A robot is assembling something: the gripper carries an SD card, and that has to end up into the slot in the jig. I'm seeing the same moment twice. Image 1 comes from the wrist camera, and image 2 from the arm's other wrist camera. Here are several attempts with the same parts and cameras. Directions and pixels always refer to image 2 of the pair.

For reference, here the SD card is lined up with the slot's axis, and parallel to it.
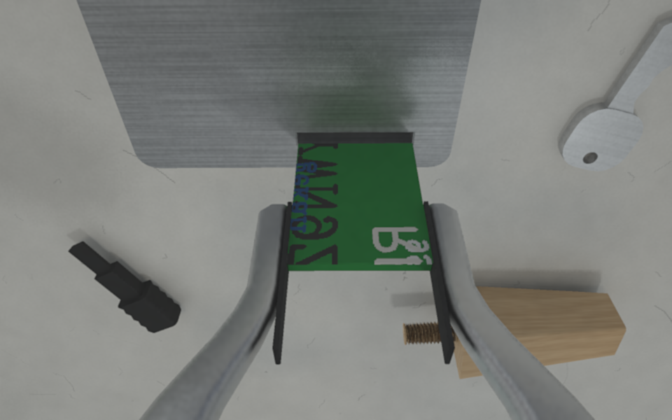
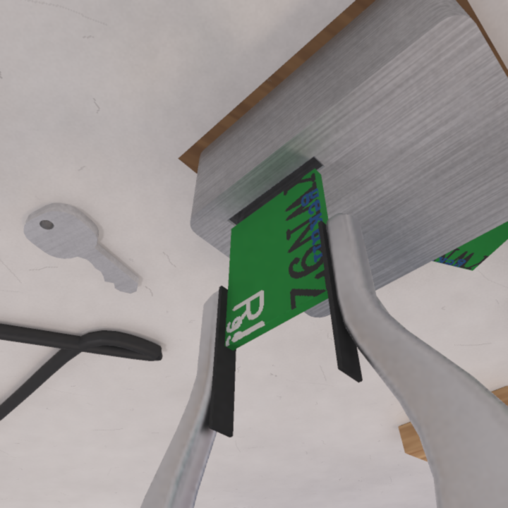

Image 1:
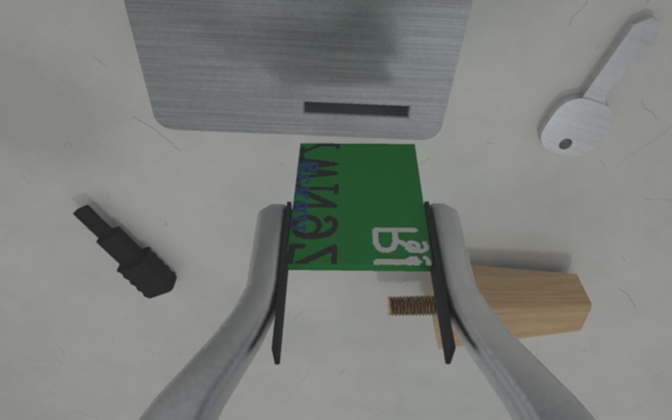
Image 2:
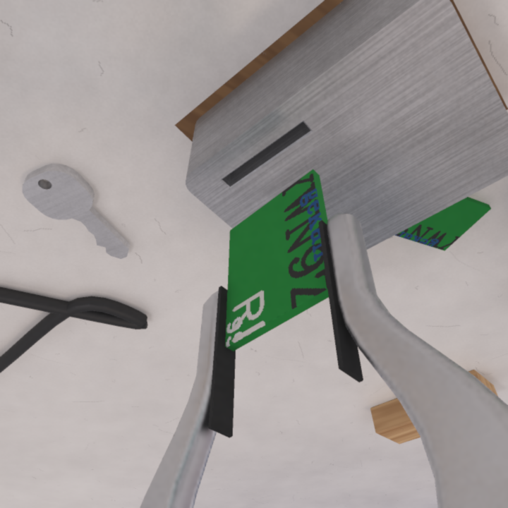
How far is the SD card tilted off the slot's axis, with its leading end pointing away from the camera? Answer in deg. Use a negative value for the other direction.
1
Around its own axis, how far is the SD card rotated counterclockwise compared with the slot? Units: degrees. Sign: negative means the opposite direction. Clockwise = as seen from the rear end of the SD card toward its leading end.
3
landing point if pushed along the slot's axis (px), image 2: (270, 160)
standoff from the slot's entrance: 16 mm

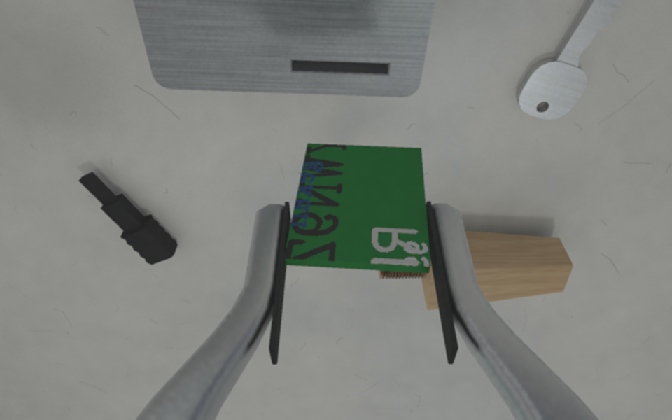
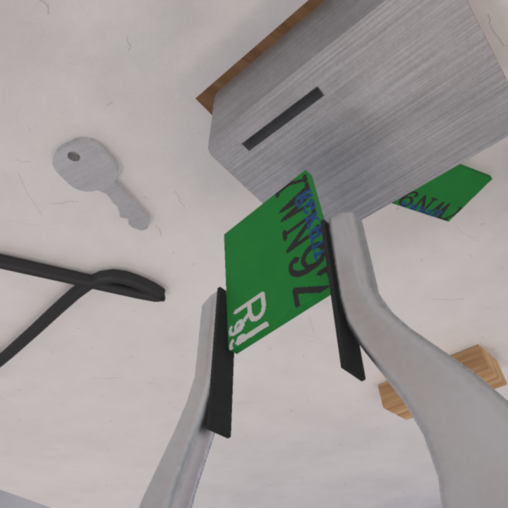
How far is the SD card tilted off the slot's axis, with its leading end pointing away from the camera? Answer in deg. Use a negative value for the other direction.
1
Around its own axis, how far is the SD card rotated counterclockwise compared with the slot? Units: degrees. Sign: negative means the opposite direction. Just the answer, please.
3
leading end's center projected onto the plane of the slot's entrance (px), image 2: (264, 129)
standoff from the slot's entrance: 32 mm

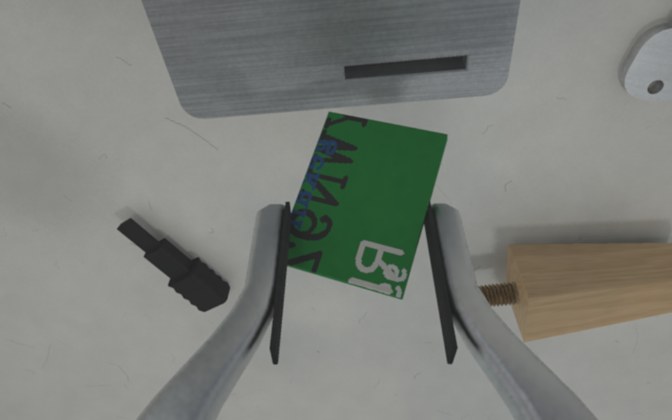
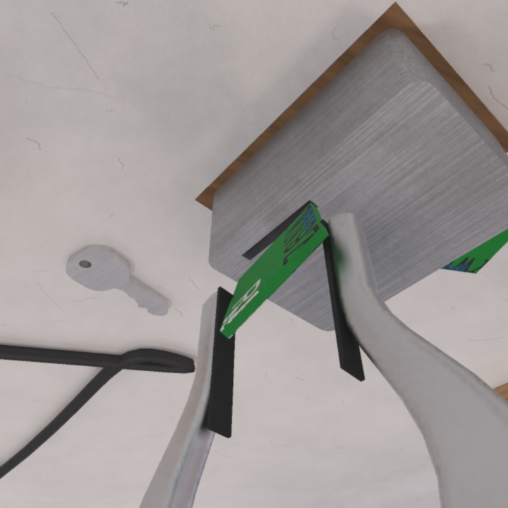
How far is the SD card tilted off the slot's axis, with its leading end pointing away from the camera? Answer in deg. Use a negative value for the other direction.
33
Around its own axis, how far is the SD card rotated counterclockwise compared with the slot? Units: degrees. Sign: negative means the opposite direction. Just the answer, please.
1
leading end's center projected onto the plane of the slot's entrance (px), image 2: (275, 211)
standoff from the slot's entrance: 11 mm

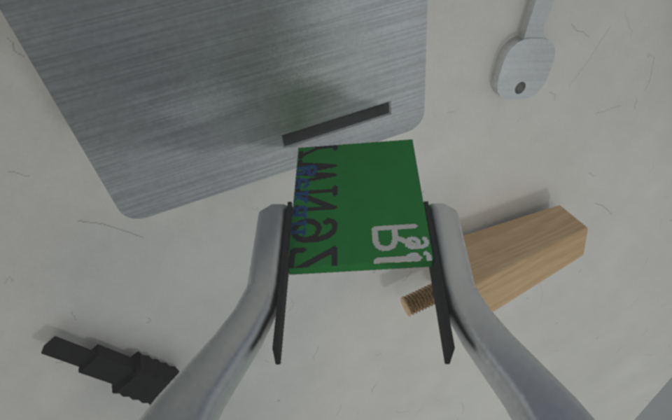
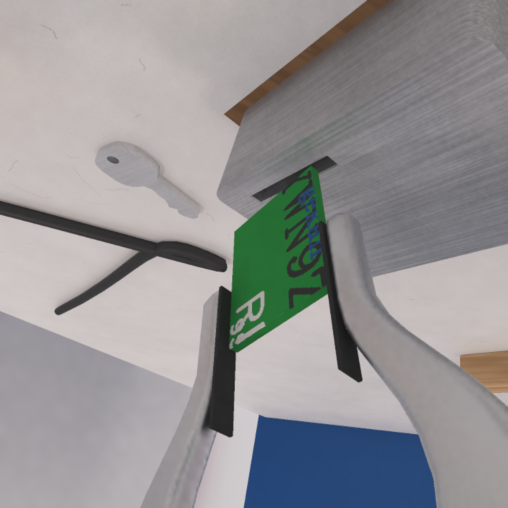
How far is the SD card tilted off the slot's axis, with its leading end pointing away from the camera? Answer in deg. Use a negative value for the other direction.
19
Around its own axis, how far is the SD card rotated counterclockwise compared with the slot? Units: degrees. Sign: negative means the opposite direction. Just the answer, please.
0
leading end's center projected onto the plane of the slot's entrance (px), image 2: (280, 179)
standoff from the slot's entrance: 6 mm
